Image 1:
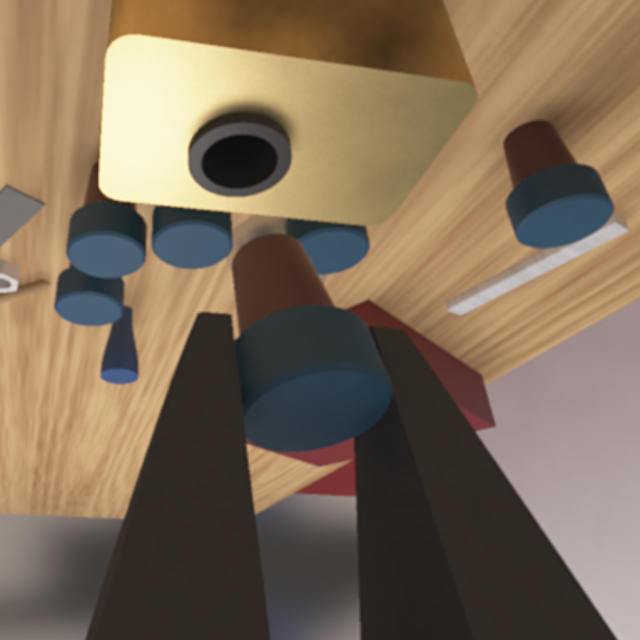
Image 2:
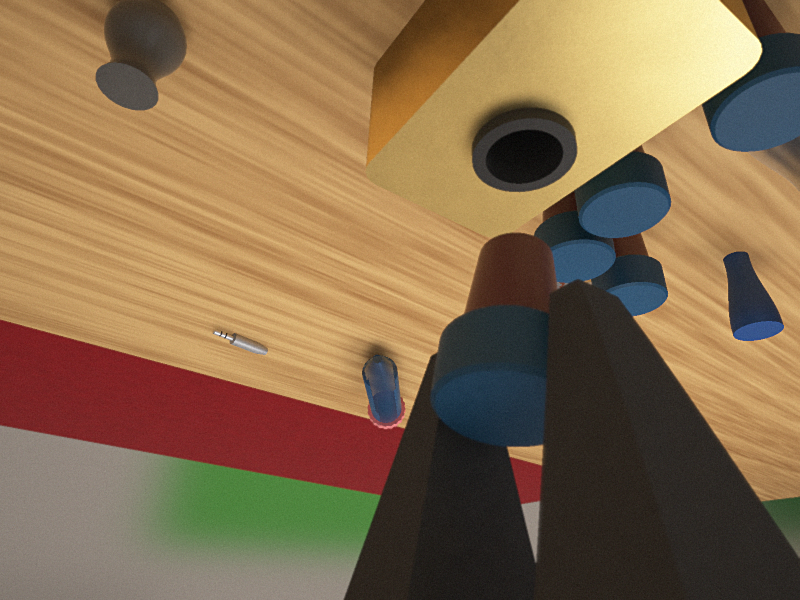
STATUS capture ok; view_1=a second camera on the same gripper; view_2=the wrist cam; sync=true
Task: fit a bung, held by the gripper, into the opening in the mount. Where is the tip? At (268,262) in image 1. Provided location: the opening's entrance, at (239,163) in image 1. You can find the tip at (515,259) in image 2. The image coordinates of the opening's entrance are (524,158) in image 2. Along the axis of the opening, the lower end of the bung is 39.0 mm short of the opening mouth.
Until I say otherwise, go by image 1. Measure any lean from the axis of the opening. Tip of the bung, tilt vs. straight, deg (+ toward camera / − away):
-11°
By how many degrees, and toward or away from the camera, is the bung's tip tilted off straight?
11 degrees, away from the camera.
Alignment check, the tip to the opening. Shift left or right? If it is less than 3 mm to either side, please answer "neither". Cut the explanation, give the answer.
Left
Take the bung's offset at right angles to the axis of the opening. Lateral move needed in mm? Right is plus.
-5.2 mm
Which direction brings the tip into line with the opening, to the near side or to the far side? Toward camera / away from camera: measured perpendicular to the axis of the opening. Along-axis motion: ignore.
Far side
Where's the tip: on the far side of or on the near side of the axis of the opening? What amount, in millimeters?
Near side, 8.0 mm
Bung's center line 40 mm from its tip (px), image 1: (314,411)
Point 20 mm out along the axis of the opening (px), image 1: (243,220)
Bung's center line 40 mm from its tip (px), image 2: (506,407)
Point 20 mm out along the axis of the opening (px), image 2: (529,215)
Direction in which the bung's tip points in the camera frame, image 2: [0.17, -0.75, 0.64]
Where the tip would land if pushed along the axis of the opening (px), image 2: (505,138)
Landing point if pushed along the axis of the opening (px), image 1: (257,139)
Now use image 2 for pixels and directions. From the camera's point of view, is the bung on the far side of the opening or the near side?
The near side
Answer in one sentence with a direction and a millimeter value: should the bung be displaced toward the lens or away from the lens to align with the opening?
It should be displaced 8.5 mm away from the lens.
